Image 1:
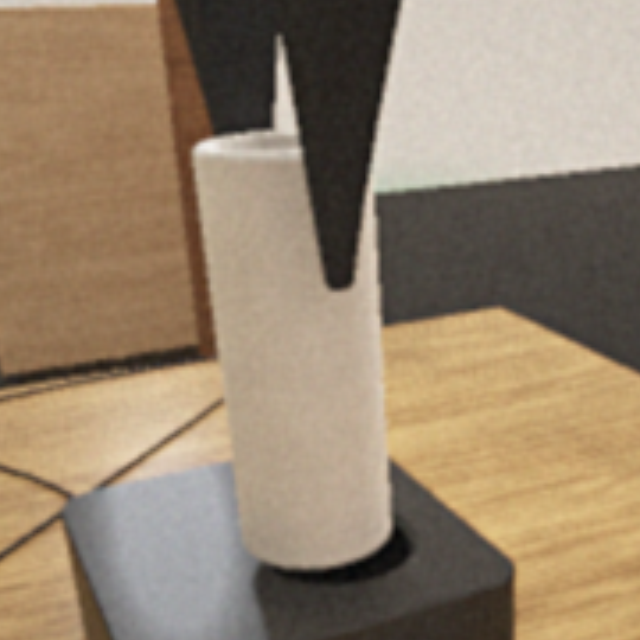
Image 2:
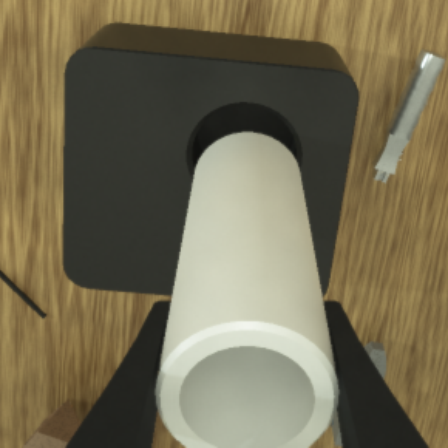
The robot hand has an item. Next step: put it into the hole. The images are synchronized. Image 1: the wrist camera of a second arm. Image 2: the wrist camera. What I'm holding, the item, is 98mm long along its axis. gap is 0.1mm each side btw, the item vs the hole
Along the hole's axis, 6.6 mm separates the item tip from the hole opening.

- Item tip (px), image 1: (316, 529)
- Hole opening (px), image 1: (338, 542)
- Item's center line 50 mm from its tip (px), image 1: (300, 348)
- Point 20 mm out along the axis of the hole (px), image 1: (334, 475)
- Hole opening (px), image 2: (244, 157)
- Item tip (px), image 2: (247, 181)
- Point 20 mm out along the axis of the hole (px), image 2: (244, 181)
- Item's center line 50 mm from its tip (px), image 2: (247, 264)
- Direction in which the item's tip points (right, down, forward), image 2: [0.00, -0.31, 0.95]
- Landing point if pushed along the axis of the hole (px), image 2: (247, 173)
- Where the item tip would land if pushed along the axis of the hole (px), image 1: (318, 551)

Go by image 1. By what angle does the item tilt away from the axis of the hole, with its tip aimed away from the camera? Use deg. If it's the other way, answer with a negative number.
0

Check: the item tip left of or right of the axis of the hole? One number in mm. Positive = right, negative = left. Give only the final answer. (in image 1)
-5.5

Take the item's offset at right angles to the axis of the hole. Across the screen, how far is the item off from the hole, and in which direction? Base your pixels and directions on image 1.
5.5 mm to the left

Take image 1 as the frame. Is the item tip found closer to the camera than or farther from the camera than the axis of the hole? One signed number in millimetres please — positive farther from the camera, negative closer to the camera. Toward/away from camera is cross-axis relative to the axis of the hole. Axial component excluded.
-3.9
